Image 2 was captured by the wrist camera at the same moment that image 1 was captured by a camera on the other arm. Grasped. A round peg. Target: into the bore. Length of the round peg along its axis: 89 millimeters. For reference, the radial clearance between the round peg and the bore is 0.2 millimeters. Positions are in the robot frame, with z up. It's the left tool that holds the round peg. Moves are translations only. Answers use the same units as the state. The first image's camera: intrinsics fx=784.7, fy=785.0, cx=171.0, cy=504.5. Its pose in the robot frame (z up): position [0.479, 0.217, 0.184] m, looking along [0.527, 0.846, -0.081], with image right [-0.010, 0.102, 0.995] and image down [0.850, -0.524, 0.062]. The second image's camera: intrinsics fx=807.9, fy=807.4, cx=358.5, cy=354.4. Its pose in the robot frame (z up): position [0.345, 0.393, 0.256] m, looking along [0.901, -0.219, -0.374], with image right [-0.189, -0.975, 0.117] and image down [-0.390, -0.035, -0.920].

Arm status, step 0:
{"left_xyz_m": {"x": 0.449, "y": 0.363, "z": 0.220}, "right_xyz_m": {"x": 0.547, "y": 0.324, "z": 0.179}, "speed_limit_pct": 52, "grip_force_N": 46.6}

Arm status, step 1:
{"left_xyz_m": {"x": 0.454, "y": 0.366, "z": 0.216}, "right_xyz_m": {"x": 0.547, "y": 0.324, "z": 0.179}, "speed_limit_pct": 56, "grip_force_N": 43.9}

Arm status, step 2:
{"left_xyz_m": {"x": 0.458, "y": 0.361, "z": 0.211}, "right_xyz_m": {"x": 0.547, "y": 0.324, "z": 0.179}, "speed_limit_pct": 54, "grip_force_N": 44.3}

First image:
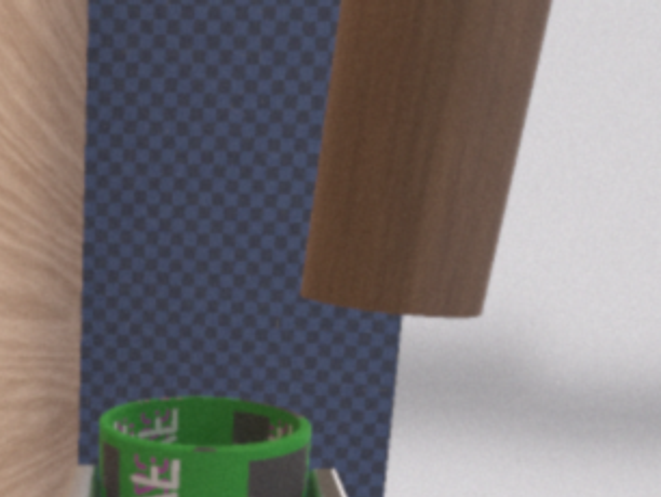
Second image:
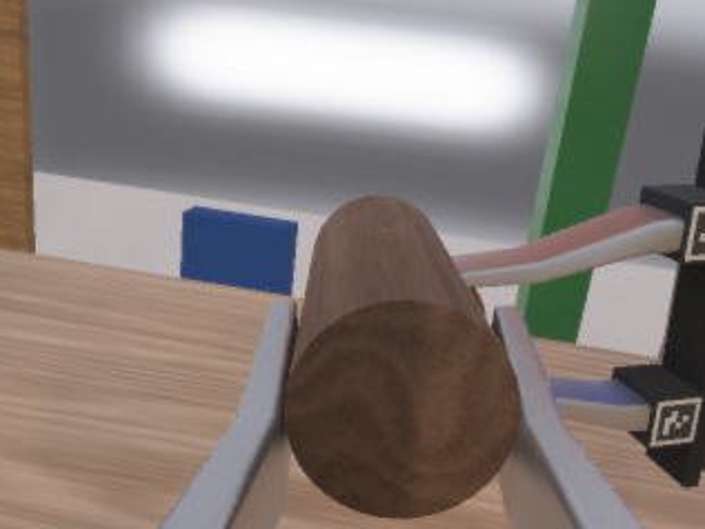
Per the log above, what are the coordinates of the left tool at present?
{"x": 0.458, "y": 0.361, "z": 0.211}
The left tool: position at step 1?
{"x": 0.454, "y": 0.366, "z": 0.216}
